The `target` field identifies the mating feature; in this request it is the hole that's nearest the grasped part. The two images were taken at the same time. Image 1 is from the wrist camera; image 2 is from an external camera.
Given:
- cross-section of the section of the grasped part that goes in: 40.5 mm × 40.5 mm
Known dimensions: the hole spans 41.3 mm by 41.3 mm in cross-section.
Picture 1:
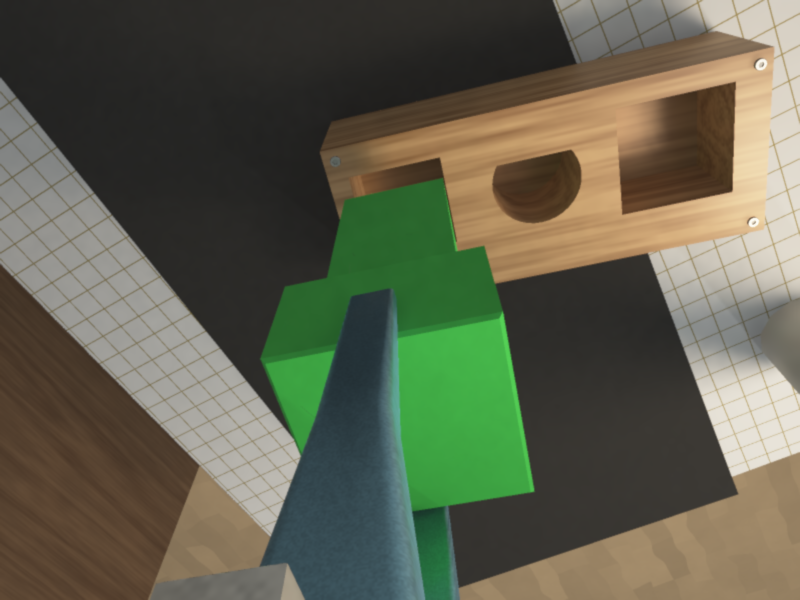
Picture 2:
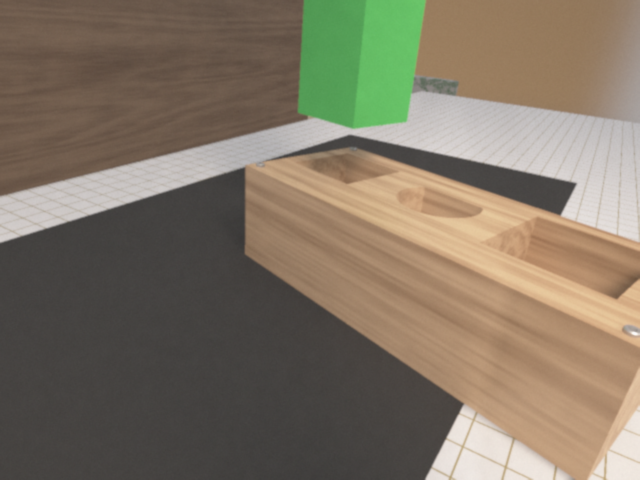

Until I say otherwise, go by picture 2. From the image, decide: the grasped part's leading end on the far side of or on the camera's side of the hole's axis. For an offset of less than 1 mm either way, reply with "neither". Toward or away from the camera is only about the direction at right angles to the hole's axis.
neither

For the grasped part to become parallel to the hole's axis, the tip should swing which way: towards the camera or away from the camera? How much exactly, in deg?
0°
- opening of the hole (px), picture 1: (404, 210)
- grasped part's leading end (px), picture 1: (404, 234)
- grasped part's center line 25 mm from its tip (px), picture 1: (404, 260)
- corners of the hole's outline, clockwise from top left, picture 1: (348, 177), (440, 157), (457, 241), (371, 259)
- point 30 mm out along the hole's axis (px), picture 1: (404, 237)
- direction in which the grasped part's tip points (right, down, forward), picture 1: [0.00, -0.49, 0.87]
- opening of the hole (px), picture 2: (347, 167)
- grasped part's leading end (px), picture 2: (352, 117)
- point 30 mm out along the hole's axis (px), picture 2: (353, 111)
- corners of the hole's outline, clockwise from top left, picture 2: (294, 162), (347, 153), (400, 171), (347, 184)
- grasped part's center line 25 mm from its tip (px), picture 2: (357, 66)
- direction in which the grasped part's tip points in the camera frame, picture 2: [-0.07, 0.90, 0.43]
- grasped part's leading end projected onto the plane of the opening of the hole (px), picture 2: (347, 167)
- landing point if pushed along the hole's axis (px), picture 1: (404, 210)
